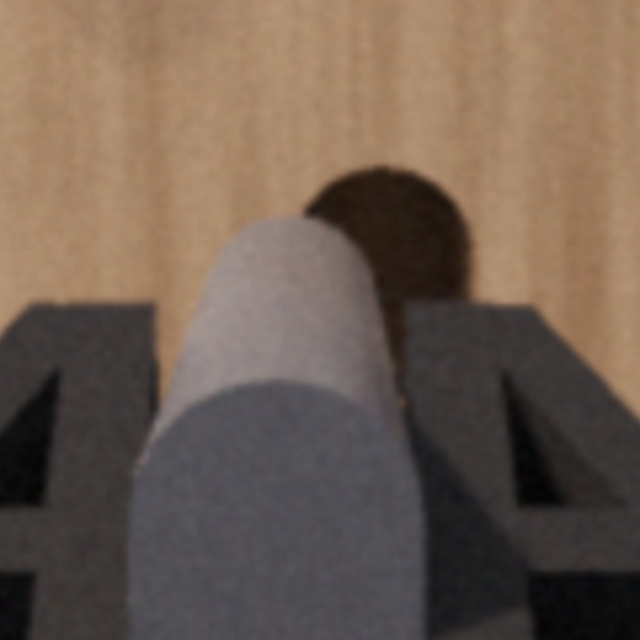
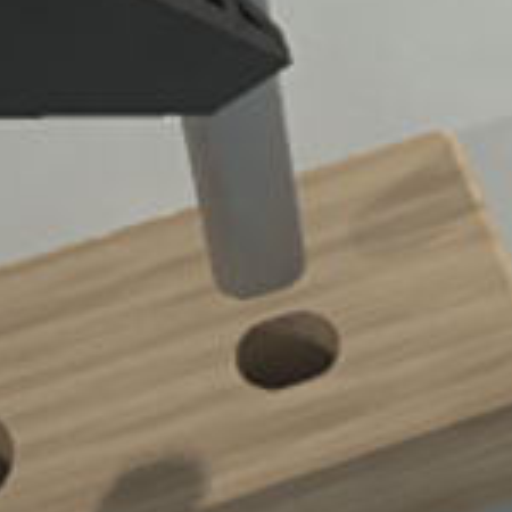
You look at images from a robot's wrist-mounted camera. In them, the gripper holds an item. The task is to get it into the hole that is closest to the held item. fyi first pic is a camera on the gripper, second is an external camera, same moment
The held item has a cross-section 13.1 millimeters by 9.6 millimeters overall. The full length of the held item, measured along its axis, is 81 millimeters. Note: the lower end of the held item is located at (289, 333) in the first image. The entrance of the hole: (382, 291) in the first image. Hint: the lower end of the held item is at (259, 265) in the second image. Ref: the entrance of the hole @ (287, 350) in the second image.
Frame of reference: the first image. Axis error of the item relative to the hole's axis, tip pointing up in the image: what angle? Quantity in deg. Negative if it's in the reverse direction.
0
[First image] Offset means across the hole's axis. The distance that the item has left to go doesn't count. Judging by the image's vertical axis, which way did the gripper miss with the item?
Down
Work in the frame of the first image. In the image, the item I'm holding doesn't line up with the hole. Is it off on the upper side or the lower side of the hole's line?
lower
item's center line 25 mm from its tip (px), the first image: (287, 383)
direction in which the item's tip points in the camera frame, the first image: [-0.03, -0.22, 0.98]
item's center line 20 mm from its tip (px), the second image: (245, 187)
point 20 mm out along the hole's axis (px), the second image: (275, 277)
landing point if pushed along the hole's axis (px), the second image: (268, 319)
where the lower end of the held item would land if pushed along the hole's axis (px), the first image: (289, 309)
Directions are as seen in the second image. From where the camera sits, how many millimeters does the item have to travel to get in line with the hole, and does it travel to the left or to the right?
1.9 mm, to the right
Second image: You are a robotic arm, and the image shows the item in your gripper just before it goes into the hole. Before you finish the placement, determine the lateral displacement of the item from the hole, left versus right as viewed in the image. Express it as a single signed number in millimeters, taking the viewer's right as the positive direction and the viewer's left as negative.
-1.9 mm
